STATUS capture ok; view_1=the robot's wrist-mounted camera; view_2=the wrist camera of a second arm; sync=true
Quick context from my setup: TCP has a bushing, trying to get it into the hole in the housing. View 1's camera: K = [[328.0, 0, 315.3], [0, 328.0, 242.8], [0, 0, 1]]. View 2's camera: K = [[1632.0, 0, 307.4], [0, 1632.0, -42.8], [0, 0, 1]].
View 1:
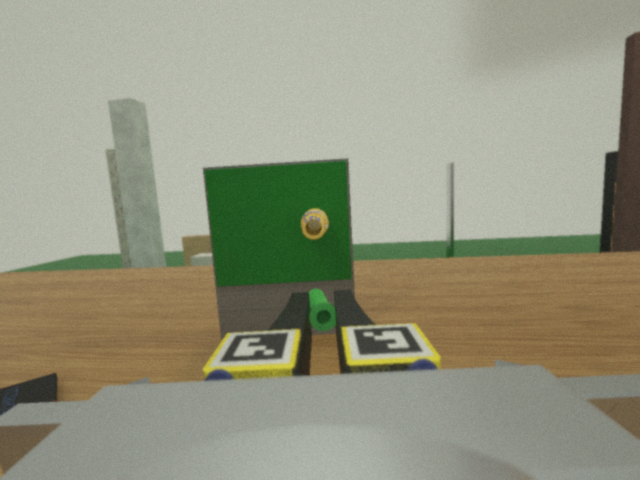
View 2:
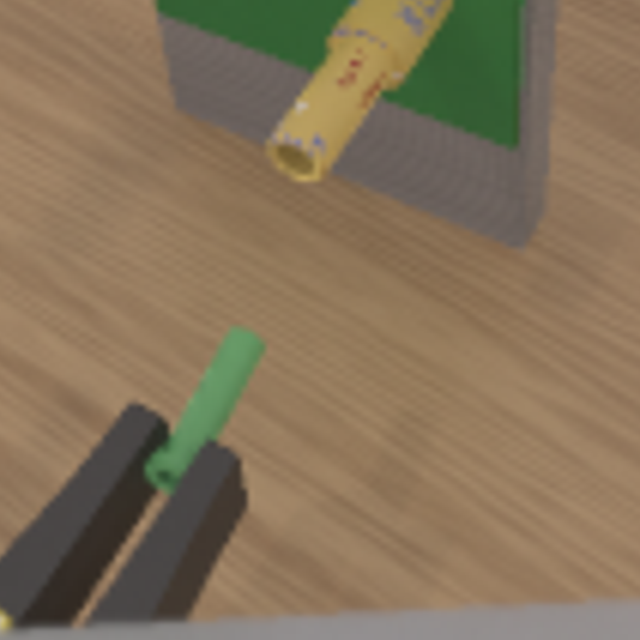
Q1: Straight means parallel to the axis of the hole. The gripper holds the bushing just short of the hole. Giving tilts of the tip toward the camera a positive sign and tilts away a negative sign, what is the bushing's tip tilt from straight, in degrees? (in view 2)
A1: -6°
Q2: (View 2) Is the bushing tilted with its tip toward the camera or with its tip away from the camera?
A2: It's tilted 6° with its tip away from the camera.
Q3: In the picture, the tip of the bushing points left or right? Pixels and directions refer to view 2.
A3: left
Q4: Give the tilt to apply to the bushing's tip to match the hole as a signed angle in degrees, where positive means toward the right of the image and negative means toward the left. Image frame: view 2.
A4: +5°
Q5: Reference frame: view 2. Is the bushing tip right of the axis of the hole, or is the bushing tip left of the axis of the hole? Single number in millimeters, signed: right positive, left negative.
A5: 10
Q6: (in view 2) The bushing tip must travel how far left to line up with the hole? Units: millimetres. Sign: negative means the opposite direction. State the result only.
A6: 10
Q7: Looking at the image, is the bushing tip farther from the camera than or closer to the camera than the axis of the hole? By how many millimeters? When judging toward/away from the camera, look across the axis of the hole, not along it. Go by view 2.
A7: 25 mm farther
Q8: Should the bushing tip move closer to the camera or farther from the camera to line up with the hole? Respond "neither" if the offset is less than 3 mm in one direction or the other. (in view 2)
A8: Closer
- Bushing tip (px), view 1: [315, 297]
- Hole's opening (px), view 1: [313, 227]
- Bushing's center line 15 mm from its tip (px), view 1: [319, 306]
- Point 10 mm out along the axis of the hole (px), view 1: [313, 230]
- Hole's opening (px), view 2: [294, 160]
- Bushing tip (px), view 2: [246, 341]
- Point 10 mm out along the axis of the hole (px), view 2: [264, 203]
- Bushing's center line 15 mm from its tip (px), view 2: [208, 411]
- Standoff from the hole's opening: 20 mm
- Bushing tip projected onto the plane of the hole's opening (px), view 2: [304, 254]
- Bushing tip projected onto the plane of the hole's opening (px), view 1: [316, 284]
